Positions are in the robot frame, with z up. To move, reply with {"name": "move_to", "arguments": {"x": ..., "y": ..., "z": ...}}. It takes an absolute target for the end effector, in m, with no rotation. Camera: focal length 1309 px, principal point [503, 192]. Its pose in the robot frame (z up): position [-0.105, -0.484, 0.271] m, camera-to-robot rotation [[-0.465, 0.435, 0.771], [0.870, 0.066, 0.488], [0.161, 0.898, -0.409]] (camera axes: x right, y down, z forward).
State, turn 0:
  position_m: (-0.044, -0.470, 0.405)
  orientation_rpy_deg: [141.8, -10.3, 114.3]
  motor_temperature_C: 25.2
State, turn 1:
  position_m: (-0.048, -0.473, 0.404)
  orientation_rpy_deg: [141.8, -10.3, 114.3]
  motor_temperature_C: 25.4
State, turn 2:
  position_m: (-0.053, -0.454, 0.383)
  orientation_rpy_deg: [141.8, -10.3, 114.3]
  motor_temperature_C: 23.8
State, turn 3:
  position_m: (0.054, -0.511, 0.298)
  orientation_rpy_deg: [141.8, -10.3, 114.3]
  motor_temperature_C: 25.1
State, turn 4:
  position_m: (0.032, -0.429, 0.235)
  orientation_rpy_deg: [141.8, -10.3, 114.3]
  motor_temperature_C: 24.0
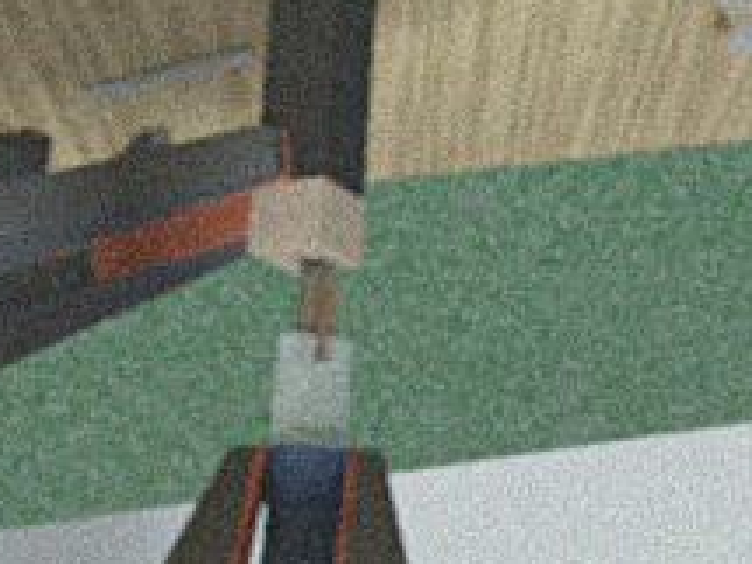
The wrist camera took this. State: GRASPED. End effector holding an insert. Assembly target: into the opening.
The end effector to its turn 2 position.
{"name": "move_to", "arguments": {"x": -0.053, "y": -0.454, "z": 0.383}}
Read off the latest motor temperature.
24.0 C
